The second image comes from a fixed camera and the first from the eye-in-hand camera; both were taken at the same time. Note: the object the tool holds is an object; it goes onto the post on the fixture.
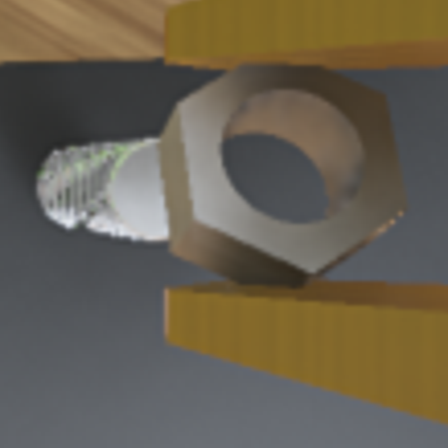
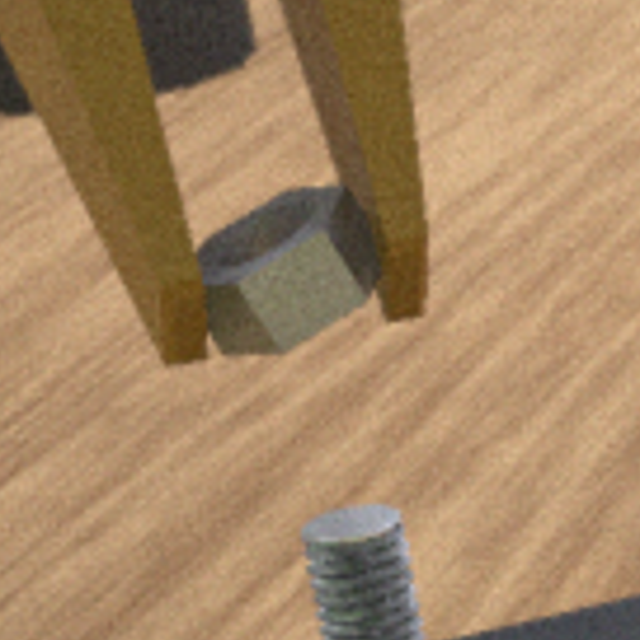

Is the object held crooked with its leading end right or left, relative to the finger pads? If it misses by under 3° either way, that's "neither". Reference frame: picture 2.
Right
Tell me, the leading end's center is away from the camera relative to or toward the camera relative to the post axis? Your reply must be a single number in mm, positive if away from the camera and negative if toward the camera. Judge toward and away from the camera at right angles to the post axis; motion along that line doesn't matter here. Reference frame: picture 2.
2
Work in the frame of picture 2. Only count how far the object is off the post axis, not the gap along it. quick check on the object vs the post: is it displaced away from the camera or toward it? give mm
away from the camera, 2 mm
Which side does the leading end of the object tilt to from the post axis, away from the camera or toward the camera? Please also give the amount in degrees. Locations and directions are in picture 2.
Away, 6°
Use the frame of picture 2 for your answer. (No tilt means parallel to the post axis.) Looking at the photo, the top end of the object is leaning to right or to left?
left
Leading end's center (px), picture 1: [261, 194]
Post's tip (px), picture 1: [159, 189]
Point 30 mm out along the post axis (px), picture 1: [272, 194]
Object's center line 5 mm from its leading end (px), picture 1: [279, 172]
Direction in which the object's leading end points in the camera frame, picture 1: [-0.06, 0.36, 0.93]
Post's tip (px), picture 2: [350, 521]
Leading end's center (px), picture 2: [308, 307]
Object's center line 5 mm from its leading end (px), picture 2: [281, 264]
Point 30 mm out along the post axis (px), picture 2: [294, 224]
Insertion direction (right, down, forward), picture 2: [0.10, 0.94, 0.32]
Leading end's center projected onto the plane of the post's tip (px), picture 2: [348, 514]
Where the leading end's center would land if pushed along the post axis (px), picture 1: [183, 191]
